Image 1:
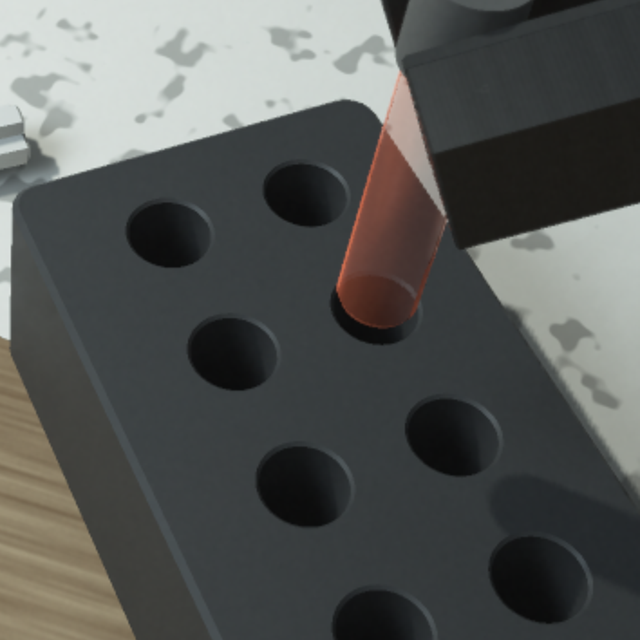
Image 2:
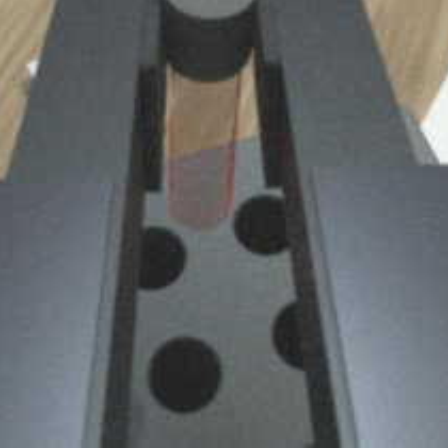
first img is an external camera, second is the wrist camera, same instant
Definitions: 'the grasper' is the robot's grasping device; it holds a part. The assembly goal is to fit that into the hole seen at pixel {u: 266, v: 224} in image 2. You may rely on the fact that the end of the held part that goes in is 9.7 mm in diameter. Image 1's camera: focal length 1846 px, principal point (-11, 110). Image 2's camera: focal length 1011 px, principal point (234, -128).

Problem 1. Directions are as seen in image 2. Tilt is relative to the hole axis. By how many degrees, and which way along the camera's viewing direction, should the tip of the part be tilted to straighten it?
3° toward the camera

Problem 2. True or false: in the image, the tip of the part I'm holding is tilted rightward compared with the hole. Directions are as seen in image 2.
False

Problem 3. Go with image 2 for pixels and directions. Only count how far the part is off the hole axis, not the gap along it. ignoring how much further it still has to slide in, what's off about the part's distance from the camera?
it's too close

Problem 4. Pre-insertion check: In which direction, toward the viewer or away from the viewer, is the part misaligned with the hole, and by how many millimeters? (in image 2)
Toward the viewer, 12.9 mm

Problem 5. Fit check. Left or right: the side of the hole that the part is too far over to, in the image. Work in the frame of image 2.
Left

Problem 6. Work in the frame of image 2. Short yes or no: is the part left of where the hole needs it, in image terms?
Yes

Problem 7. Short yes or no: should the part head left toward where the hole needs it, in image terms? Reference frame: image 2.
No
